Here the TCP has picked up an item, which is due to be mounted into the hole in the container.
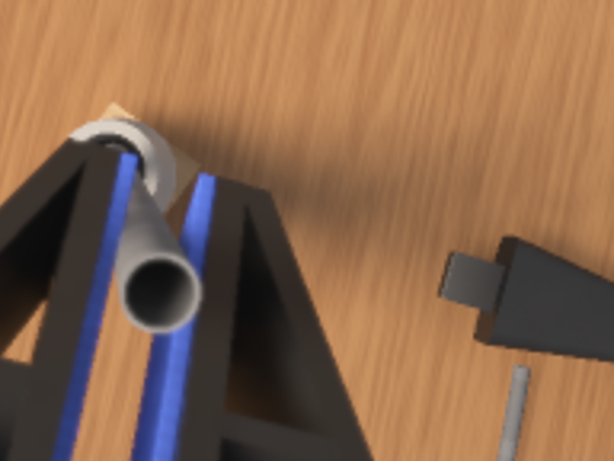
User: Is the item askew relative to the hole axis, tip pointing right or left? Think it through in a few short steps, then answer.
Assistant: Tip at (113, 158)
50 mm back along its center line: (119, 176)
If it were straight, that would be at (102, 150)
The difference has a component of 17.2 px right
At about 8.99 px/mm, that's 17.2 / 8.99 = 1.9 mm
Its back end leans asin(1.9 / 50) = 2° that way, so its tip points left
Answer: left
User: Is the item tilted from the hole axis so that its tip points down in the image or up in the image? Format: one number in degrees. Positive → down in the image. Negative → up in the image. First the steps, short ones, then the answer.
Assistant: Tip at (113, 158)
50 mm back along its center line: (119, 176)
If it were straight, that would be at (102, 150)
The difference has a component of 26.2 px down in the image
At about 8.92 px/mm, that's 26.2 / 8.92 = 2.9 mm
Its back end leans asin(2.9 / 50) = 3° that way, so its tip points up in the image
Answer: -3
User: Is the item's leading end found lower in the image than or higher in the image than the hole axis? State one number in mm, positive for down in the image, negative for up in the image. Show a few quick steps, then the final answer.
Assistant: Tip at (113, 158), hole at (107, 171)
Gap along the axis ≈ 0.3 mm
Pushed straight in, it lands at (113, 158)
Its miss has a component of 12.9 px up in the image
Scale that way ≈ 7.27 px/mm
Offset = 12.9 / 7.27 = 1.8 mm
Answer: -1.8
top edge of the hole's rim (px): (107, 132)
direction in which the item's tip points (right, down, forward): [-0.16, 0.03, 0.99]
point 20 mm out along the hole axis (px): (102, 169)
